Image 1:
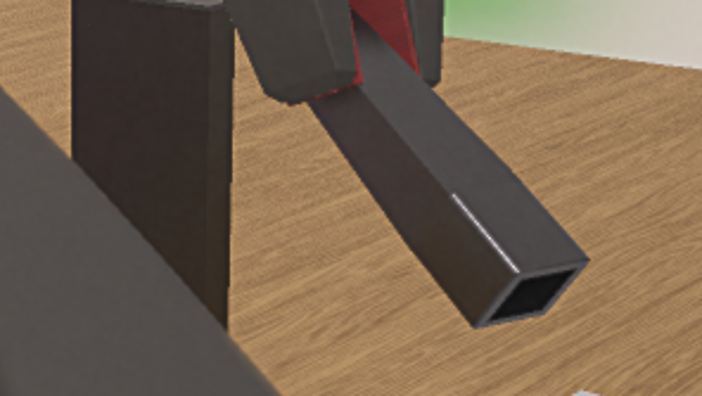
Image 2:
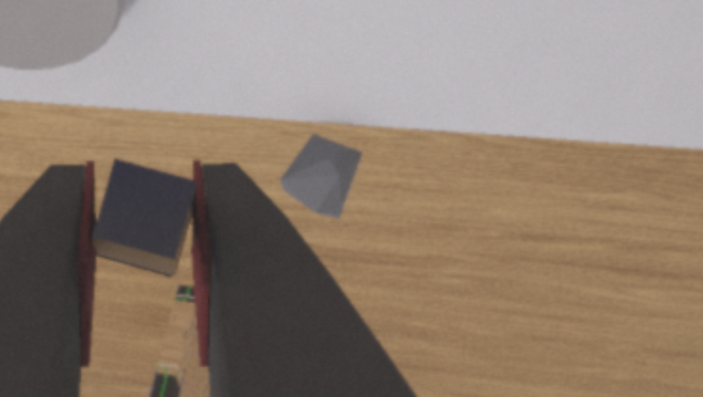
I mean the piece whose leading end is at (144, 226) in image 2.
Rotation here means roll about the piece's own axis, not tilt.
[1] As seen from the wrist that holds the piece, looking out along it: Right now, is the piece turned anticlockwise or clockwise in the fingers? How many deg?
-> clockwise, 16.0°
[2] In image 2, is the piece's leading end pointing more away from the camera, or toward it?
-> away
